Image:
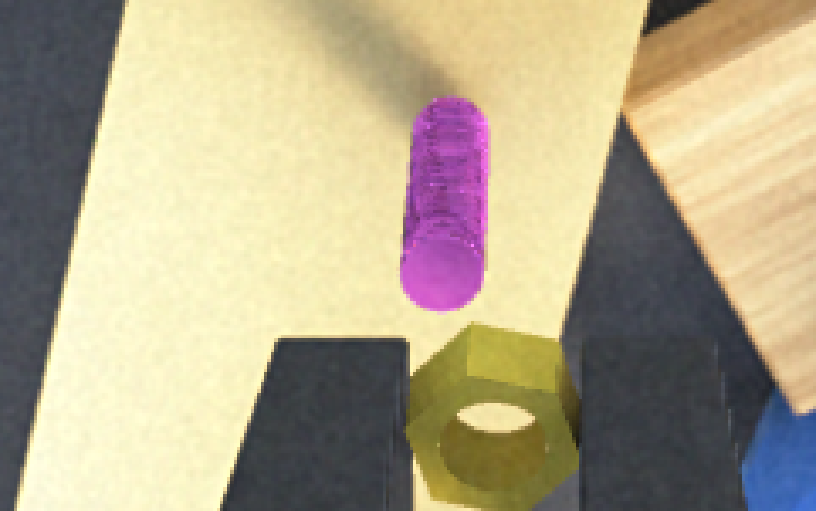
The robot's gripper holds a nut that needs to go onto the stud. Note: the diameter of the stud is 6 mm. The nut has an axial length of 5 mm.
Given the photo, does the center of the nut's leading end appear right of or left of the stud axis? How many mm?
4 mm right
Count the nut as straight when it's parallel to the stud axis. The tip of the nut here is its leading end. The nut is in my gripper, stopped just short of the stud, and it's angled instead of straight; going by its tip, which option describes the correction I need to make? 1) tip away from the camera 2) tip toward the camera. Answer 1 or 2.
1
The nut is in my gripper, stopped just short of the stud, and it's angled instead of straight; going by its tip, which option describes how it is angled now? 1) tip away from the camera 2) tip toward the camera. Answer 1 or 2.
2
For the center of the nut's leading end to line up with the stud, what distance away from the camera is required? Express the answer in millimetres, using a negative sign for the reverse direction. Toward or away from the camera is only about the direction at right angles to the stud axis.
-1
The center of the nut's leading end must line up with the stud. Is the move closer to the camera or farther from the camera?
Closer
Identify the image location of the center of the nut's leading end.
(497, 389)
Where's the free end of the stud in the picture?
(441, 275)
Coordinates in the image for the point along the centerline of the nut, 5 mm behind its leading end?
(493, 446)
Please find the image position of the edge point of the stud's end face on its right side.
(484, 276)
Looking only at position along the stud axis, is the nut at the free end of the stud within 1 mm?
No
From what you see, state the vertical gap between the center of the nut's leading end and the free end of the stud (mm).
11
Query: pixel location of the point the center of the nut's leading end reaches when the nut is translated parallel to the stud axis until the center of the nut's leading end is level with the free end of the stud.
(499, 293)
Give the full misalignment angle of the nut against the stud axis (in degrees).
8
